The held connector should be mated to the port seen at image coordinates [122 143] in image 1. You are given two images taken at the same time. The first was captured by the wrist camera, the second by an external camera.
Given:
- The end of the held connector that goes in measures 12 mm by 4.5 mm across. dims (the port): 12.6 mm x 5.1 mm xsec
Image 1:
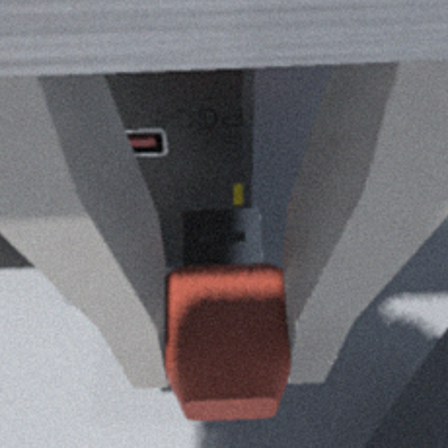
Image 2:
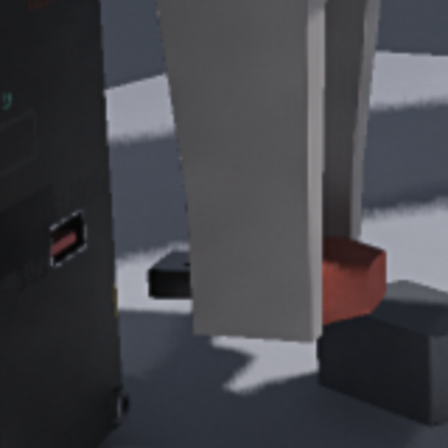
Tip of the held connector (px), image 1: x=221, y=216
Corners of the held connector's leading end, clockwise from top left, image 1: x=182, y=209, x=259, y=206, x=258, y=223, x=184, y=226
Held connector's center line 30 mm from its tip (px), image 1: x=229, y=389
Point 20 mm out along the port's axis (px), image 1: x=118, y=251
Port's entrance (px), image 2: x=67, y=238
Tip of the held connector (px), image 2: x=159, y=273
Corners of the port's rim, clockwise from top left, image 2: x=50, y=230, x=82, y=210, x=84, y=245, x=52, y=266
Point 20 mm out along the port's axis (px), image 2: x=203, y=243
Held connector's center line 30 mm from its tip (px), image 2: x=357, y=280
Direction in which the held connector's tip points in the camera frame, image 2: [-0.98, -0.05, 0.21]
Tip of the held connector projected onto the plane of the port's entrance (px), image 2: x=107, y=271
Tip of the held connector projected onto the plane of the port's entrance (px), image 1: x=219, y=175

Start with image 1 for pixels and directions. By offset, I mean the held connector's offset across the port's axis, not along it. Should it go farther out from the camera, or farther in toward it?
Farther in toward the camera, 7.4 mm.

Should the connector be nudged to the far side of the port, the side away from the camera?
No
